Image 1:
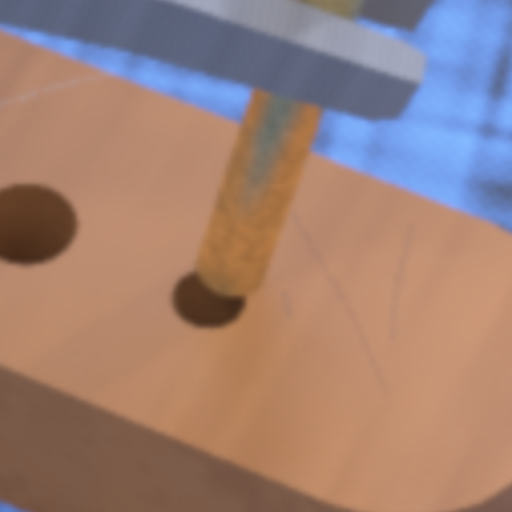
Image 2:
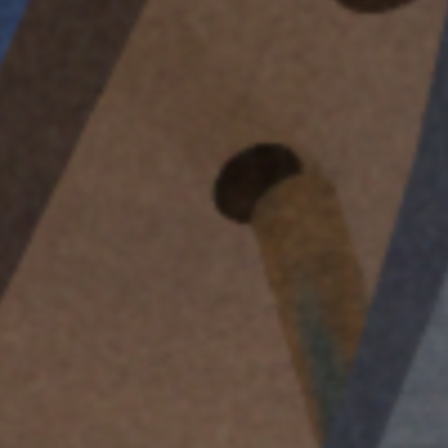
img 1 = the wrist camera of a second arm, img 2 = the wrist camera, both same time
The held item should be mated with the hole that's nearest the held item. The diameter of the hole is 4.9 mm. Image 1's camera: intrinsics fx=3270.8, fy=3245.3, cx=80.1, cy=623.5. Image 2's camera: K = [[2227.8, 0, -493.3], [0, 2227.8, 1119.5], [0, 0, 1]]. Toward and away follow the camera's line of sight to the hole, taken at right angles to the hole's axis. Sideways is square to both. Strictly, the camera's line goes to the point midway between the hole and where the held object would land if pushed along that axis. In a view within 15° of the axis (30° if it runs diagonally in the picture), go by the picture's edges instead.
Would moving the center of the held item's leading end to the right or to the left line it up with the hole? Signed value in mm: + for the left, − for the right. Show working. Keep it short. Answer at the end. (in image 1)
Tip at [229, 271], hole at [208, 298]
Gap along the axis ≈ 0.5 mm
Pushed straight in, it lands at [229, 275]
Its miss has a component of 19.3 px to the right
Scale that way ≈ 15.21 px/mm
Offset = 19.3 / 15.21 = 1.3 mm
=> 1.3
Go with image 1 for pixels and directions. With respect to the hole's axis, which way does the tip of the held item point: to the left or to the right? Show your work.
Tip at [229, 271]
20 mm back along its center line: [297, 74]
If it were straight, that would be at [242, 74]
The difference has a component of 54.6 px to the right
At about 16.53 px/mm, that's 54.6 / 16.53 = 3.3 mm
Its back end leans asin(3.3 / 20) = 9° that way, so its tip points to the left
=> Left
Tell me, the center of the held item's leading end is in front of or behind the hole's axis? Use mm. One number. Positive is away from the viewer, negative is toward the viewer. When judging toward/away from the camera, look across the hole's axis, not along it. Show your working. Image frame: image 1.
Image 1: tip at [229, 271], hole at [208, 298]
Image 2: tip at [292, 204], hole at [257, 183]
Let g be the gap along the axis, d the offset away from image 1's camera, and s the offset to the right in image 1
s ≈ 1.3 mm
In image 1 it looks 1.8 mm out along the axis: 0.59 g + 0.81 d = 1.8
In image 2 it looks 1.3 mm across the axis (right is positive): 0.92 d - 0.39 s = 1.3
Solving: g = 0.4 mm, d = 2.0 mm
=> 2.0
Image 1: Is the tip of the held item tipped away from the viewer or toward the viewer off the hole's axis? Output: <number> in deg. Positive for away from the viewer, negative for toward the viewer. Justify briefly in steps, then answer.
If it were straight, the held item would be seen about 37° from end-on
It's seen about 39° from end-on
Its back end leans 39 - 37 = 2° away from the viewer, so its tip points toward the viewer
=> -2
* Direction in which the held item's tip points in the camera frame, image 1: [-0.17, 0.51, 0.84]
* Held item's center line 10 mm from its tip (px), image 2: [331, 332]
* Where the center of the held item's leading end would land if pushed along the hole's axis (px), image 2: [290, 199]
